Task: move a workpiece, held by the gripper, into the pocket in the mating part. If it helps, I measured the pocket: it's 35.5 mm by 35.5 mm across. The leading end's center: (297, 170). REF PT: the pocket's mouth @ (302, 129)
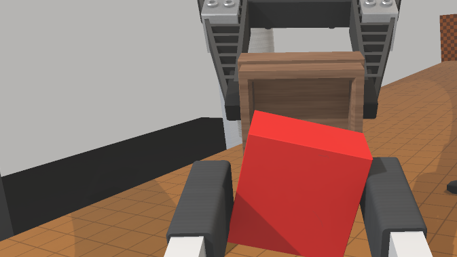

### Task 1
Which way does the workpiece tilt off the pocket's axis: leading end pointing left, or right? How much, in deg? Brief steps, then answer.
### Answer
Leading end at (297, 170)
20 mm back along its center line: (297, 202)
If it were straight, that would be at (297, 202)
The difference has a component of 0.7 px left
At about 3.57 px/mm, that's 0.7 / 3.57 = 0.2 mm
Its rear end leans asin(0.2 / 20) = 1° that way, so its leading end points right
So: 1° right
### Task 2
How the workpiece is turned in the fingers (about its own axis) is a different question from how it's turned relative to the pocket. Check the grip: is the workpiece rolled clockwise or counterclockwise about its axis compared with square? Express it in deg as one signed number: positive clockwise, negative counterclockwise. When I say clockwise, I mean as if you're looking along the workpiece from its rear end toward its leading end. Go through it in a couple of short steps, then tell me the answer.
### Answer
Across its leading end, its midline runs from (244, 160) to (349, 181)
Square in the fingers, that would run from (243, 171) to (351, 170)
So it's rolled about 14° clockwise
So: 14
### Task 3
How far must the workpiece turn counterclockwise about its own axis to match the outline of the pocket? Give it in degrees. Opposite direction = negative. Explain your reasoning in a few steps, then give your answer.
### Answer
Across its leading end, its midline runs from (244, 160) to (349, 181)
Matched to the pocket, that would run from (243, 171) to (351, 170)
So it's rolled about 14° clockwise
So: 14
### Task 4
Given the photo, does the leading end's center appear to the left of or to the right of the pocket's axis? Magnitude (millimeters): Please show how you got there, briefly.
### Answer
Leading end at (297, 170), pocket at (302, 129)
Gap along the axis ≈ 23.7 mm
Pushed straight in, it lands at (296, 142)
Its miss has a component of 6.4 px left
Scale that way ≈ 2.73 px/mm
Offset = 6.4 / 2.73 = 2.3 mm
So: 2.3 mm left
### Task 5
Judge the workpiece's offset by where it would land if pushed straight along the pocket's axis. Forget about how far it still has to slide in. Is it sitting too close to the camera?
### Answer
No
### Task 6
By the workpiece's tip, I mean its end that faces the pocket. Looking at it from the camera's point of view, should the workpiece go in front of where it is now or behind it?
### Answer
front
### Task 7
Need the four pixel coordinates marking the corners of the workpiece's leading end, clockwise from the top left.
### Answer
(254, 109), (363, 133), (336, 226), (234, 206)
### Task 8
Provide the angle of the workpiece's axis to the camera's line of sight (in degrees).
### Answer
26
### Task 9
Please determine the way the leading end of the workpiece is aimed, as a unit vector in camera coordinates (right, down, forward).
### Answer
[-0.02, -0.32, 0.95]
